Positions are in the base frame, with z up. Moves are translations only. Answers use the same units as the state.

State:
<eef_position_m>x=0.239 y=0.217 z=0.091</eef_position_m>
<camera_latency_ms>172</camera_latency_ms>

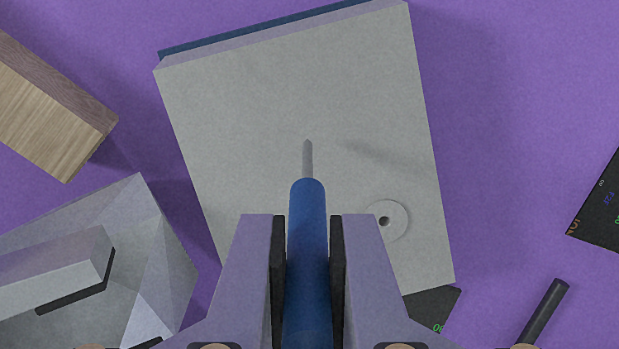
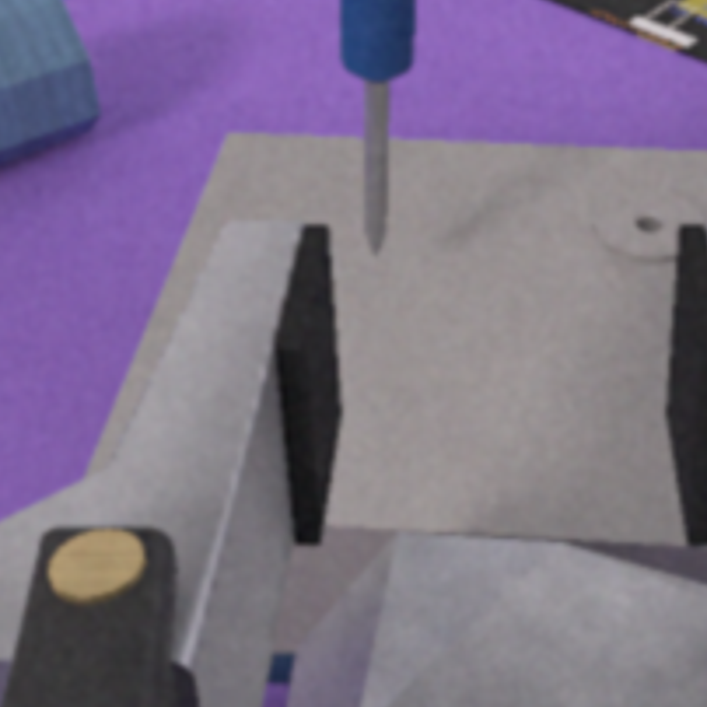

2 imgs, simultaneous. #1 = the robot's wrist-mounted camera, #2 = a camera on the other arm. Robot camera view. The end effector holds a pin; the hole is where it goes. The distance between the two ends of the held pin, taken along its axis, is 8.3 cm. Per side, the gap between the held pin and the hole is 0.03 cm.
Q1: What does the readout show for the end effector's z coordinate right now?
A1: 0.091

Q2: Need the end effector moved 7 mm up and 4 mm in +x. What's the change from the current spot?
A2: x=0.004 y=0.000 z=0.007
